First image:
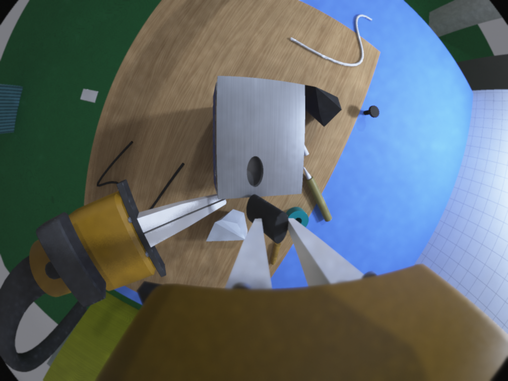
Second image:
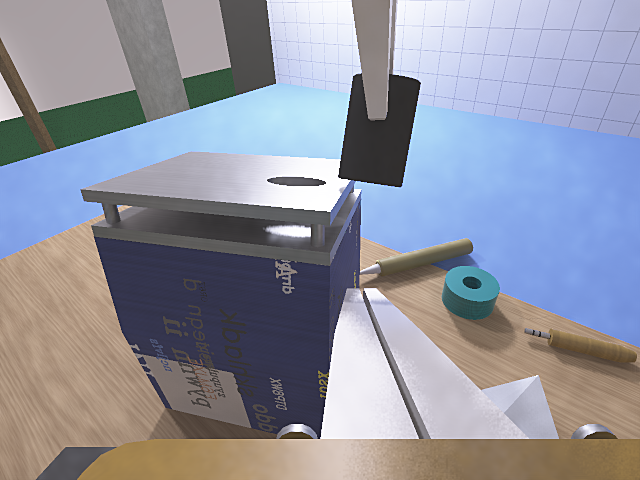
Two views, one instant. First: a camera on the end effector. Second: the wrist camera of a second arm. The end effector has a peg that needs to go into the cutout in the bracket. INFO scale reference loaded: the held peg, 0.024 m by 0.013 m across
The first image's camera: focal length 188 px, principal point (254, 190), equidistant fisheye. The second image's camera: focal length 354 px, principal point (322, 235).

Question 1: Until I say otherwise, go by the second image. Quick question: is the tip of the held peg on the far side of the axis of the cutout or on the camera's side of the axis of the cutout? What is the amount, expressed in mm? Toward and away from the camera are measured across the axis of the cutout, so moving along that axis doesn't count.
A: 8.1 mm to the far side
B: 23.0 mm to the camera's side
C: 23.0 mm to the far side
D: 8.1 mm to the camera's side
D
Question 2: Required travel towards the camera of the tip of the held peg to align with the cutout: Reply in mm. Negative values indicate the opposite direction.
-8.1
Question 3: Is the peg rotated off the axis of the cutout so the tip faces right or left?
Left
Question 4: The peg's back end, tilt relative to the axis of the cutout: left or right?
Right
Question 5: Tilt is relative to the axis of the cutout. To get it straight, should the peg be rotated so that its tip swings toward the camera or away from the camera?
Away from the camera
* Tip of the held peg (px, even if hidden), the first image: (253, 208)
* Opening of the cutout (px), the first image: (255, 171)
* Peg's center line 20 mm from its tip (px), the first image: (267, 218)
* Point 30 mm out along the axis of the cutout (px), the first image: (267, 179)
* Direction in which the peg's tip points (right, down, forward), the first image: [-0.51, -0.30, 0.81]
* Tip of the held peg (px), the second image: (369, 182)
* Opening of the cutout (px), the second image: (296, 181)
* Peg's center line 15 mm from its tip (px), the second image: (376, 141)
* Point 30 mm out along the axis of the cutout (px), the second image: (294, 100)
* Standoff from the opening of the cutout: 2.0 mm
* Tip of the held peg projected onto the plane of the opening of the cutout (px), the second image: (368, 188)
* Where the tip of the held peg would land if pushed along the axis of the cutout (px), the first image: (252, 207)
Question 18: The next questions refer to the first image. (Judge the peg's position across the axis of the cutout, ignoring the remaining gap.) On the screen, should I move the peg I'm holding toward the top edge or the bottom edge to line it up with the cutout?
top
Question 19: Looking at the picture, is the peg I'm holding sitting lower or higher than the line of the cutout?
lower
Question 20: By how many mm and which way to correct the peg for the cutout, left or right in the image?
2.2 mm right
